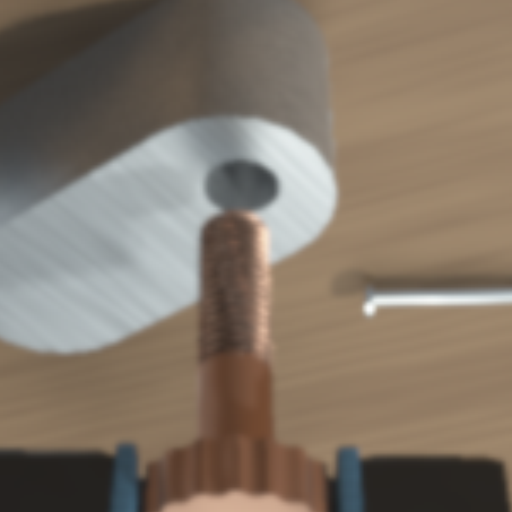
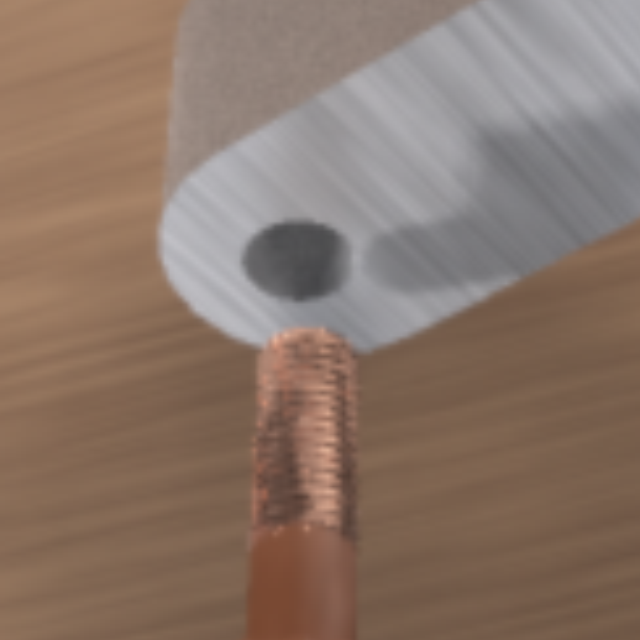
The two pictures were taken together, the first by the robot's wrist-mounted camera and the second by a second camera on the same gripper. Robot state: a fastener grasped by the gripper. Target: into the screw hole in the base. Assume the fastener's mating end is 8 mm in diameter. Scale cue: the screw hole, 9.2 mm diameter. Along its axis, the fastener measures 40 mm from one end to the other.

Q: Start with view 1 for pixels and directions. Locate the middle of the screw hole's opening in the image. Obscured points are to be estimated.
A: [241, 187]
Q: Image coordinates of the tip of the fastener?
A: [233, 231]
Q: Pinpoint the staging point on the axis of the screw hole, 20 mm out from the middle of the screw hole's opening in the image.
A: [240, 318]
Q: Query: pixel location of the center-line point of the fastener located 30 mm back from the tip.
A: [235, 458]
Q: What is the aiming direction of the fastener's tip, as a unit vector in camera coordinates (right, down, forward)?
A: [0.01, -0.72, 0.69]
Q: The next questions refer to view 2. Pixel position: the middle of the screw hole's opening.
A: [299, 261]
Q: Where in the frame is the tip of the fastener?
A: [309, 358]
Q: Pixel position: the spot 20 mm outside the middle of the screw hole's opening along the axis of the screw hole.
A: [296, 450]
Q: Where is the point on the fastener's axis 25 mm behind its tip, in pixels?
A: [301, 616]
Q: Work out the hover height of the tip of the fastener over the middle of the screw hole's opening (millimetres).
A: 9.0 mm
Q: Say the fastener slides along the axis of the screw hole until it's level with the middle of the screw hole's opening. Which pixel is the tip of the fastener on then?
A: [309, 278]
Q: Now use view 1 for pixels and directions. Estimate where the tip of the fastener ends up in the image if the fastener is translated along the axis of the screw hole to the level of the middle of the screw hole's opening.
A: [234, 175]
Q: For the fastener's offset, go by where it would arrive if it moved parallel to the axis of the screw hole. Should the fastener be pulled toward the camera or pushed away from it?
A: pushed
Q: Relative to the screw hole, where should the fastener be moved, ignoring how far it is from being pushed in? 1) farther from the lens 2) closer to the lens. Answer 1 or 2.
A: 1
